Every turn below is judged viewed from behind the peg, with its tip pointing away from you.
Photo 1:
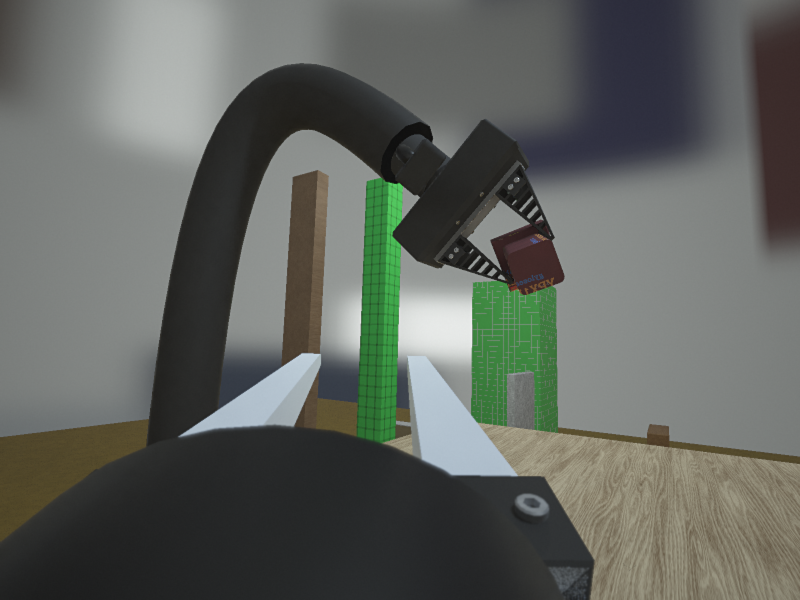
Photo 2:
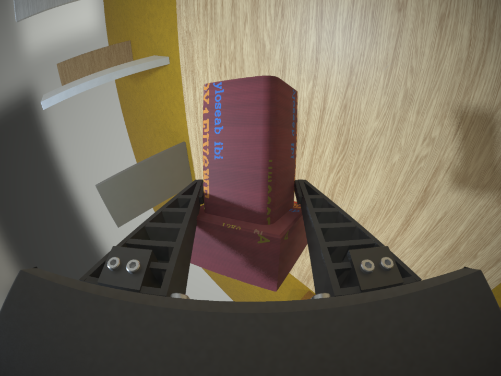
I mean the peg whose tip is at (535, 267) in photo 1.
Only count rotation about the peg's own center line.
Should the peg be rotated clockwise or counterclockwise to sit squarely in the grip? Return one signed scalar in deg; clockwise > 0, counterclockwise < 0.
28
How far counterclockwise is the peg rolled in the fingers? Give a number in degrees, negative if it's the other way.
28
